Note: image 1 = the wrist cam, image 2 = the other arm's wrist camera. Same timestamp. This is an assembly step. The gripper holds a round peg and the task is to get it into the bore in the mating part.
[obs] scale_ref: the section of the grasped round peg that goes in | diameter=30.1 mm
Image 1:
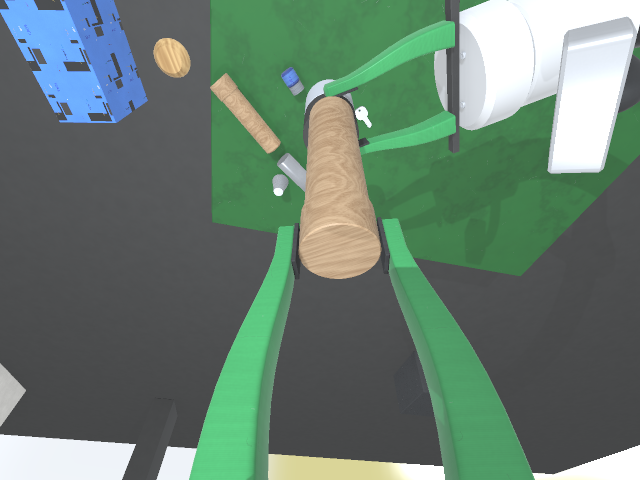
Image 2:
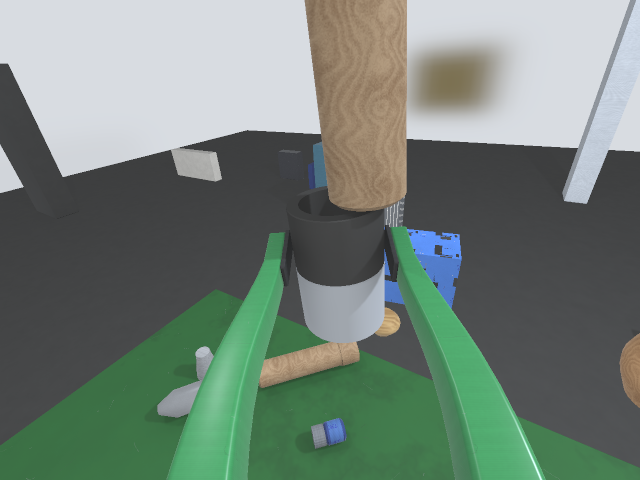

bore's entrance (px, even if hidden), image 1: (330, 136)
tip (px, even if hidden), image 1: (331, 117)
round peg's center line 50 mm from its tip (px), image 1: (333, 155)
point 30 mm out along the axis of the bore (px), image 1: (332, 156)
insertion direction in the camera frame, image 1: [0.00, -0.69, 0.72]
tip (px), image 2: (367, 198)
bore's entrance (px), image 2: (334, 200)
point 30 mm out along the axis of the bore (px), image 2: (327, 124)
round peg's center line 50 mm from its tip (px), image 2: (358, 51)
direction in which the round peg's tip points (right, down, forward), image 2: [0.13, 0.87, 0.47]
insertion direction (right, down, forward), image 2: [0.10, 0.87, 0.48]
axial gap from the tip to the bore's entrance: 1.4 mm
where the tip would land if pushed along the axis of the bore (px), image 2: (367, 201)
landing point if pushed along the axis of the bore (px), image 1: (331, 117)
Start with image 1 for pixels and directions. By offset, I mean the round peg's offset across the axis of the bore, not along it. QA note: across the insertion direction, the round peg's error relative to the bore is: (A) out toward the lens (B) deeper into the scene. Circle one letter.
A
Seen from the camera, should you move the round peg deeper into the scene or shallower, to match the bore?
Deeper
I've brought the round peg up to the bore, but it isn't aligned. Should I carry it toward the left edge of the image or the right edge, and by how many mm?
The left edge, 1.1 mm
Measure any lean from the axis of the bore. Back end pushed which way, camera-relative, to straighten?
Toward the camera.
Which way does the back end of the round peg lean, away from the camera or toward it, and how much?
Away from the camera, 2 degrees.
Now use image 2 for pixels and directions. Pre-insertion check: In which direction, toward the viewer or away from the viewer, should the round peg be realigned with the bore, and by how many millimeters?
Away from the viewer, 3.4 mm
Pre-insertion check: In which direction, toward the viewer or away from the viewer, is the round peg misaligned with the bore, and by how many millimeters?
Toward the viewer, 3.4 mm
